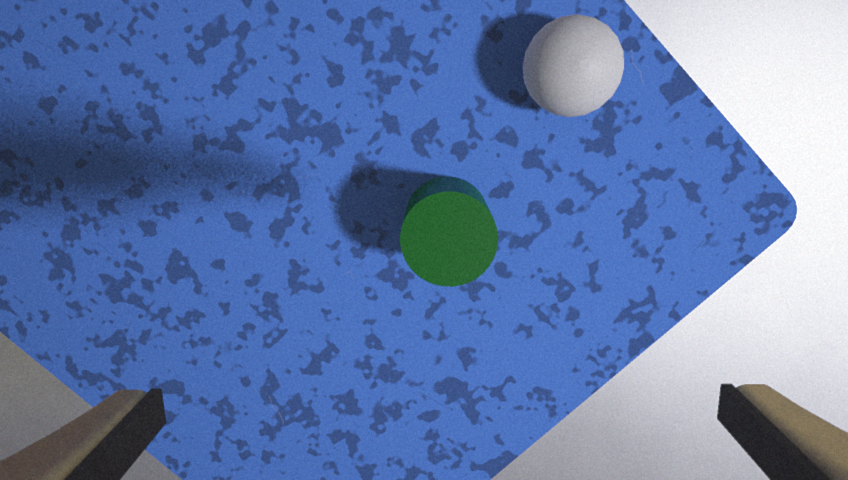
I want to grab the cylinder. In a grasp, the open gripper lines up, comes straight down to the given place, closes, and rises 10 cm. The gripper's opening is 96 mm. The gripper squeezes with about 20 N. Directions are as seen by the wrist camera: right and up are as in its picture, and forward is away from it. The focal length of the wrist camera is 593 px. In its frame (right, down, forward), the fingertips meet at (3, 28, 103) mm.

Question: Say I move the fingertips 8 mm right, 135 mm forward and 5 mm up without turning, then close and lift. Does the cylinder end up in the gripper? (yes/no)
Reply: no

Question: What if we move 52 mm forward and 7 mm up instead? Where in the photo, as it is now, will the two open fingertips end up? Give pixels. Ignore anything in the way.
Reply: (251, 324) and (617, 320)
